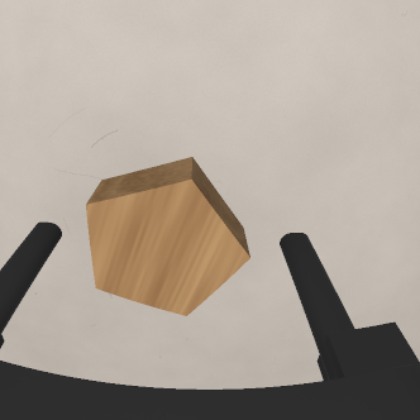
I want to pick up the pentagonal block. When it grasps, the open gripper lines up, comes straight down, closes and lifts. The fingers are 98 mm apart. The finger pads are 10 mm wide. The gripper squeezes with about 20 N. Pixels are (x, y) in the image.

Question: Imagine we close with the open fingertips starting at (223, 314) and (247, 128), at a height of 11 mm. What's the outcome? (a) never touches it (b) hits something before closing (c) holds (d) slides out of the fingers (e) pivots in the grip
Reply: d
